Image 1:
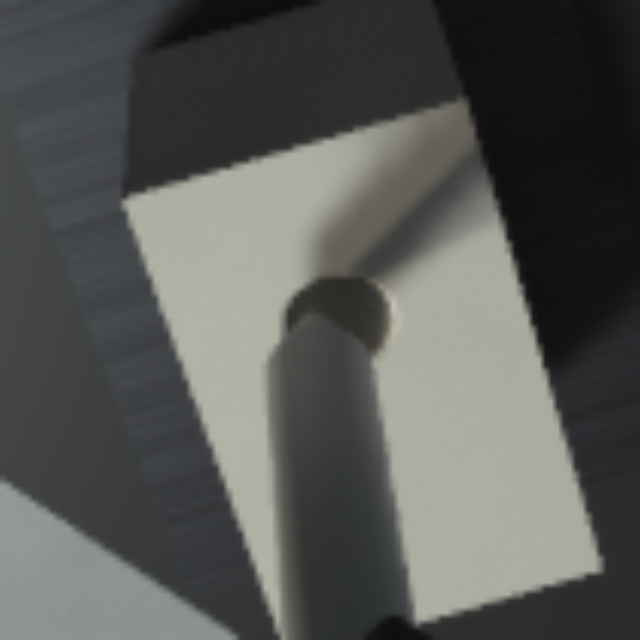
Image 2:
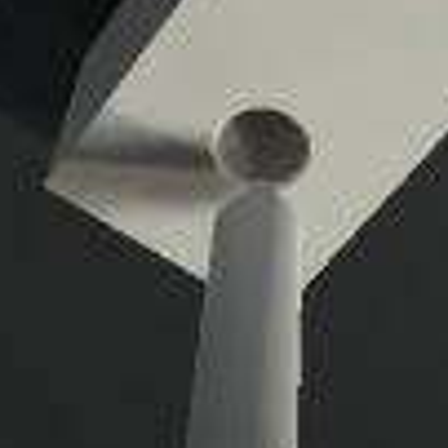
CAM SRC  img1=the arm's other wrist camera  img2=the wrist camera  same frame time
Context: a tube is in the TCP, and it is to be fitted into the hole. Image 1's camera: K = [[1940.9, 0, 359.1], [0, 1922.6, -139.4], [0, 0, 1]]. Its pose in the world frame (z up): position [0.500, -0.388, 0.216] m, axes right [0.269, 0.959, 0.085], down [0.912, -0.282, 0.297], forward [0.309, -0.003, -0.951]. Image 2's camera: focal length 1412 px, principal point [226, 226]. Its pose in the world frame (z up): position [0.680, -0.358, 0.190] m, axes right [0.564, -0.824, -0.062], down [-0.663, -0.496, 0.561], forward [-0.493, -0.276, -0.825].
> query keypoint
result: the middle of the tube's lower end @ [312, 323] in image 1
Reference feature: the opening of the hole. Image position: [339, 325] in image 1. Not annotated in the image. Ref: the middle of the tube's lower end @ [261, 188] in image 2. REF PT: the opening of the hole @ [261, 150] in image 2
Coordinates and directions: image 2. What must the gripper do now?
Move the tube 3.6 mm towards the camera. Then guide it straight in.
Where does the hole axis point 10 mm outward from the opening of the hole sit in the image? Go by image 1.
[346, 378]
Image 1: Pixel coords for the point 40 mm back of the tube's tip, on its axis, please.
[343, 582]
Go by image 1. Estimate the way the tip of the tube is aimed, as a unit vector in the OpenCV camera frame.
[-0.08, -0.30, 0.95]
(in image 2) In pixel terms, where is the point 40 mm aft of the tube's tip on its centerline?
[244, 408]
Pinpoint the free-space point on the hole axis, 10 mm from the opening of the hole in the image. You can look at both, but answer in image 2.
[257, 194]
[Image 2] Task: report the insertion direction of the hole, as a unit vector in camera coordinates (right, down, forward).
[0.06, -0.56, 0.83]
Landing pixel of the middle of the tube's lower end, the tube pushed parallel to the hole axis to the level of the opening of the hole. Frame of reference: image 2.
[262, 175]
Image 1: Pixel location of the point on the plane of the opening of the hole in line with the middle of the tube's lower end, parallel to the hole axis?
[311, 307]
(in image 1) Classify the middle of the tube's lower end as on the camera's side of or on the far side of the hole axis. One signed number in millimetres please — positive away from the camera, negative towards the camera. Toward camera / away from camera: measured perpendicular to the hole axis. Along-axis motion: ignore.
-2.5
